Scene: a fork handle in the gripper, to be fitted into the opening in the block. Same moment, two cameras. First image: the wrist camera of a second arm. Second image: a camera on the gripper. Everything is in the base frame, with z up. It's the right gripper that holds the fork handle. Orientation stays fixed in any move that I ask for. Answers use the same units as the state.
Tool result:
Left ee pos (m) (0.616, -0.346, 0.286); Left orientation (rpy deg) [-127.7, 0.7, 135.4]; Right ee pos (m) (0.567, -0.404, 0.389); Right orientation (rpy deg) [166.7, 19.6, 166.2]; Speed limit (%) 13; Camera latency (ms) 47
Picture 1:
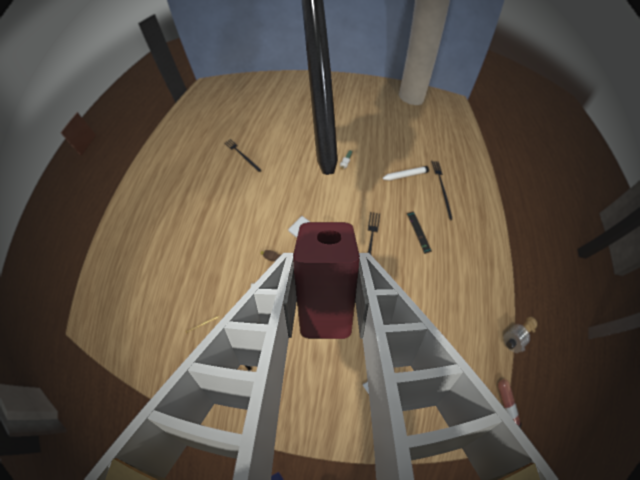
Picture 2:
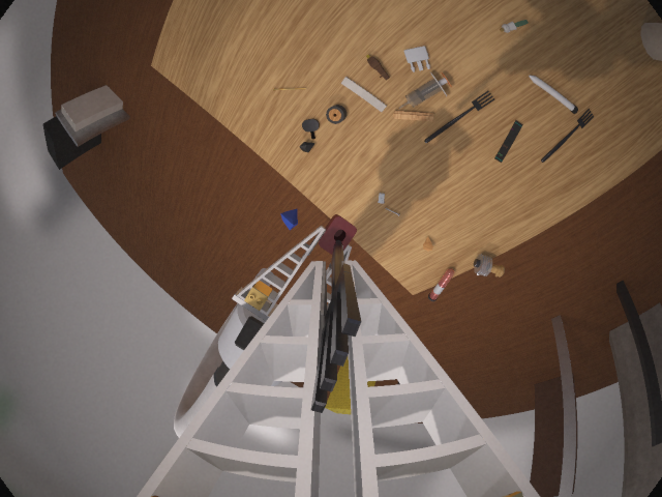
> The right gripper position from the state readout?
(0.567, -0.404, 0.389)
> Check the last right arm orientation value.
[166.7, 19.6, 166.2]
